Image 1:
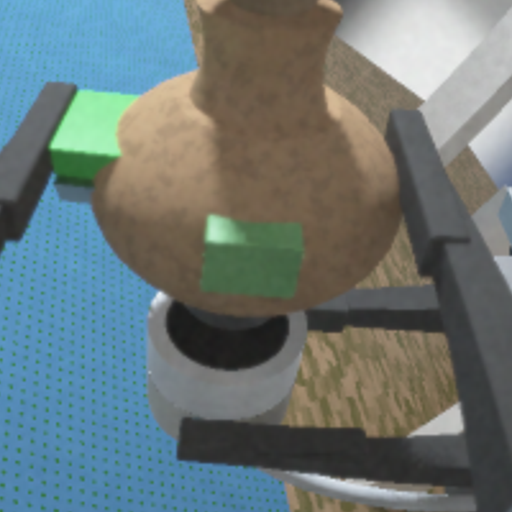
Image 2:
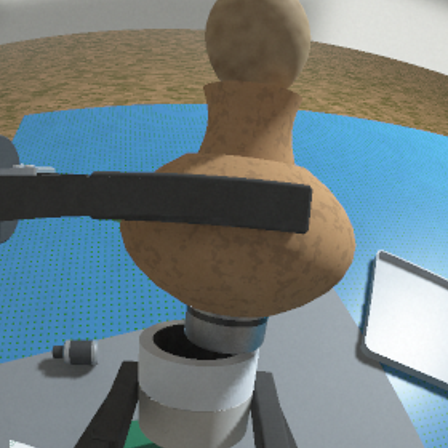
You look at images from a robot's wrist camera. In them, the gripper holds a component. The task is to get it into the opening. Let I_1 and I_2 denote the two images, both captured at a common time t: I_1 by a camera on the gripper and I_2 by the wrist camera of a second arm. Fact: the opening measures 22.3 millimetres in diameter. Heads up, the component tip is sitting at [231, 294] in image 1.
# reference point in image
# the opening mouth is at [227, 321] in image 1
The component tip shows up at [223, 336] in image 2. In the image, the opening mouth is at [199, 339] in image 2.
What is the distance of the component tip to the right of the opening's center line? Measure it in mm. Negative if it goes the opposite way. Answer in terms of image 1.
0.0
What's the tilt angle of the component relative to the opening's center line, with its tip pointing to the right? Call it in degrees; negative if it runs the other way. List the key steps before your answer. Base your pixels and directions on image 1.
Tip at [231, 294]
50 mm back along its center line: [264, 49]
If it were straight, that would be at [256, 54]
The difference has a component of 7.8 px to the right
At about 6.75 px/mm, that's 7.8 / 6.75 = 1.2 mm
Its tail end leans asin(1.2 / 50) = 1° that way, so its tip points to the left
Answer: -1
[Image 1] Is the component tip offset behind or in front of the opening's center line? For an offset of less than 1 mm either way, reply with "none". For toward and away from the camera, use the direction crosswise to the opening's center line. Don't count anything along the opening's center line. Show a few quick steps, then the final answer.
Image 1: tip at [231, 294], opening at [227, 321]
Image 2: tip at [223, 336], opening at [199, 339]
Let g be the gap along the axis, d the offset away from image 1's camera, and s the offset to the right in image 1
s ≈ 0.0 mm
In image 1 it looks 5.3 mm out along the axis: 0.66 g + 0.75 d = 5.3
In image 2 it looks 1.1 mm out along the axis: 0.92 g - 0.02 d - 0.38 s = 1.1
Solving: g = 1.3 mm, d = 5.9 mm
Answer: behind
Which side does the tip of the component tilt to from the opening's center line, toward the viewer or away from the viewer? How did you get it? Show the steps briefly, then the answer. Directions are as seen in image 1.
If it were straight, the component would be seen about 44° from end-on
It's seen about 46° from end-on
Its tail end leans 46 - 44 = 2° away from the viewer, so its tip points toward the viewer
Answer: toward
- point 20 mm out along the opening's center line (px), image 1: [237, 242]
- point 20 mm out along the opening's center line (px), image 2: [205, 259]
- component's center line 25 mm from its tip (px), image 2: [237, 235]
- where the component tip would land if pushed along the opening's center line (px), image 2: [223, 342]
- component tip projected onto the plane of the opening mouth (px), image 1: [230, 299]
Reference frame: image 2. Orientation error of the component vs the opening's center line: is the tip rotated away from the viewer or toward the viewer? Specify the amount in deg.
1° away
